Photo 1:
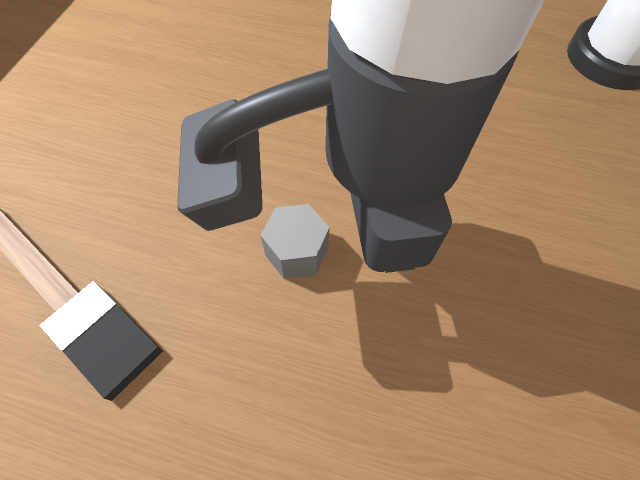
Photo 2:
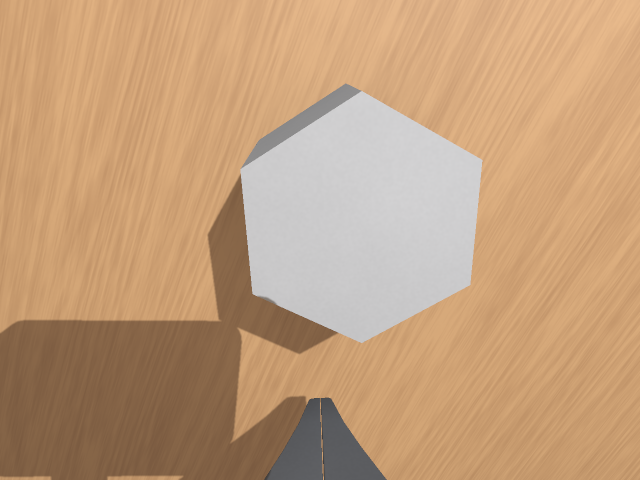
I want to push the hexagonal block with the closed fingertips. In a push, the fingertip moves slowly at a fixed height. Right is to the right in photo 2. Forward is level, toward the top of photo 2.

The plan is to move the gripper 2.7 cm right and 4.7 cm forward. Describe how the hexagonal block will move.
It slides, and turns counterclockwise by about 30° (seen from above).

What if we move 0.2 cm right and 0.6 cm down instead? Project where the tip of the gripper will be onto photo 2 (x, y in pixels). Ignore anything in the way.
[327, 390]

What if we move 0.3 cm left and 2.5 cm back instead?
[308, 474]

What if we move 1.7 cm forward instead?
[320, 350]

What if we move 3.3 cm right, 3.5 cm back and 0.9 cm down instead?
[425, 469]

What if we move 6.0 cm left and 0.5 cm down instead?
[96, 394]
